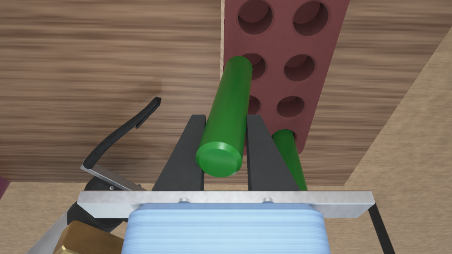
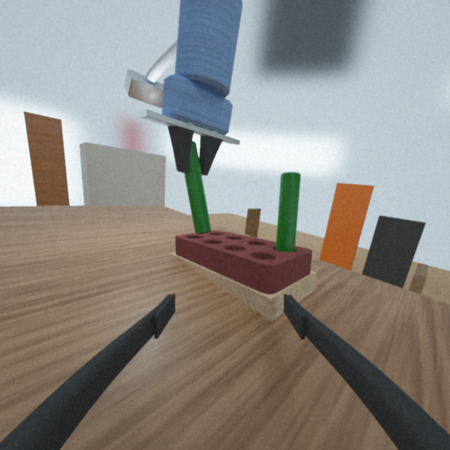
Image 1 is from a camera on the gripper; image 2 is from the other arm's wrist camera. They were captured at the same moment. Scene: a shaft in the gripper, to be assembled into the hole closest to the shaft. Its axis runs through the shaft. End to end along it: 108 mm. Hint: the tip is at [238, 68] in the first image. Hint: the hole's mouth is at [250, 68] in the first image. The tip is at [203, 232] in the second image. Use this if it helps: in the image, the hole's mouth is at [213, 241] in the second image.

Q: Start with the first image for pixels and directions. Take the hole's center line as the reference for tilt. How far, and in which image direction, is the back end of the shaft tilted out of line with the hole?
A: 6° to the left
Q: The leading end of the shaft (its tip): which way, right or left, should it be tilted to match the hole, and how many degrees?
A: Left, 6°
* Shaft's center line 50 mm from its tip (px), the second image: [196, 192]
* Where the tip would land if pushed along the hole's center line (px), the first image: [238, 60]
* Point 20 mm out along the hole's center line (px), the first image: [252, 81]
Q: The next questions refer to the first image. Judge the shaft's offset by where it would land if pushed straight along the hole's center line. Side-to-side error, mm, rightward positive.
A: -9.1 mm
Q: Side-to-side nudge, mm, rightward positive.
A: 9.1 mm
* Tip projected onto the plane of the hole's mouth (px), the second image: [203, 241]
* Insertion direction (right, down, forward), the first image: [0.00, -0.67, 0.74]
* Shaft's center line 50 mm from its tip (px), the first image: [232, 99]
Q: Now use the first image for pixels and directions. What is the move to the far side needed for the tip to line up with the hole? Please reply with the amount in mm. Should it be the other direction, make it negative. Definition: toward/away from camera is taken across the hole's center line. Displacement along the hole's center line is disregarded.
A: 8.2
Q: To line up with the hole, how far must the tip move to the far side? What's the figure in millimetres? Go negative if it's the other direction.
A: 8.2
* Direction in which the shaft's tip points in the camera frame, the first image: [0.12, -0.56, 0.82]
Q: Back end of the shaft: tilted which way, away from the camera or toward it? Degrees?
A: Toward the camera, 8°
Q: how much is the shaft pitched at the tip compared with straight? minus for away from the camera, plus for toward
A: -8°
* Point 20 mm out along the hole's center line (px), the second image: [213, 225]
